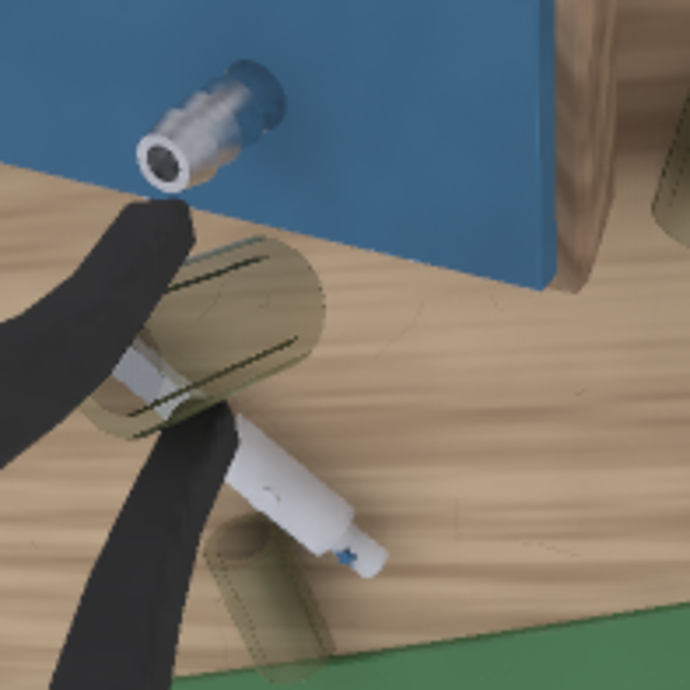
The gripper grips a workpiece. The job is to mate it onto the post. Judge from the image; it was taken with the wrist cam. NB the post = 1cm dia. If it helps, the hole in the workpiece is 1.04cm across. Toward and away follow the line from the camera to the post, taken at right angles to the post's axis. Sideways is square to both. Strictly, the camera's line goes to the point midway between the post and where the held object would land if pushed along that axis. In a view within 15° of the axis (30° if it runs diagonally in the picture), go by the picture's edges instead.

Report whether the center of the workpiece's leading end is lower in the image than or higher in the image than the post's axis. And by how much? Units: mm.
Lower, 20.0 mm
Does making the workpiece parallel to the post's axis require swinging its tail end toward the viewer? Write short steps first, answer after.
If it were straight, the workpiece would be seen about 48° from end-on
It's seen about 33° from end-on
Its tail end leans 48 - 33 = 15° toward the viewer, so its leading end points away from the viewer
Final answer: No
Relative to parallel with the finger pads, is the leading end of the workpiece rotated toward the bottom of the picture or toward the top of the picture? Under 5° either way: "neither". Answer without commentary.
Down
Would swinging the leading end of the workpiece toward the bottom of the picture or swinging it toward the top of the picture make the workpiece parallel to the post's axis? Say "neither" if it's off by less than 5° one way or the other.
Up
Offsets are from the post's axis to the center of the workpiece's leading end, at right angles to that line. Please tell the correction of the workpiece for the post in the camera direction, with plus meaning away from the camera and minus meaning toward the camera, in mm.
+12.0 mm
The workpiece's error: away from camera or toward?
Toward the camera.
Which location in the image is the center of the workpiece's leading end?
(267, 303)
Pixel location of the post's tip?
(162, 163)
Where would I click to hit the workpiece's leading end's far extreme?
(221, 334)
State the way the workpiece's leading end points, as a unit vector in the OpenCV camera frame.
[0.30, -0.22, 0.93]
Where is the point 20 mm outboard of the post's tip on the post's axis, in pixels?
(58, 244)
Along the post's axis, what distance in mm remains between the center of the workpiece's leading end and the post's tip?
12.2 mm
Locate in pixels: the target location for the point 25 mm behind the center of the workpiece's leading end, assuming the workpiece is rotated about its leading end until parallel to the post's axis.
(132, 432)
